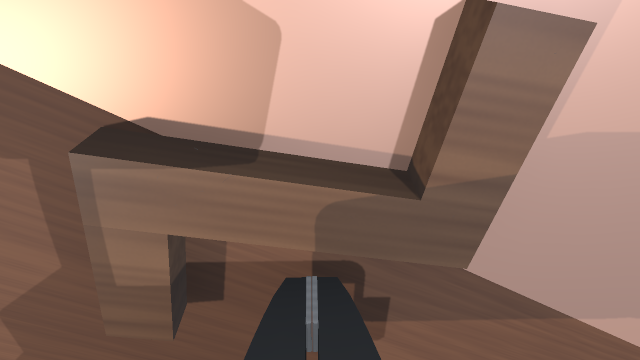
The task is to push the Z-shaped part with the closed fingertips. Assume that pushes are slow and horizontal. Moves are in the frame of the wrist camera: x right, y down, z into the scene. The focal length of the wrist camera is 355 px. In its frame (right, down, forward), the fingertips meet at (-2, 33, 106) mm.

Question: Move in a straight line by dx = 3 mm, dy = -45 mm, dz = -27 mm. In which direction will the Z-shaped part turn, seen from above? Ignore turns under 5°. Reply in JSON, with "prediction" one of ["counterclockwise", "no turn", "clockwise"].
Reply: {"prediction": "counterclockwise"}

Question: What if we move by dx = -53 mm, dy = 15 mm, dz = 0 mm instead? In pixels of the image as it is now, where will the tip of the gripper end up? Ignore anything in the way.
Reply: (134, 341)

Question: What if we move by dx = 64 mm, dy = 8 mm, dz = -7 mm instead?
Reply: (537, 325)

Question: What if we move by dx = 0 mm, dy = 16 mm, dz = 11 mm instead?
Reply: (312, 330)

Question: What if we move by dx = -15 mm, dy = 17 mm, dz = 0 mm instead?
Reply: (263, 346)
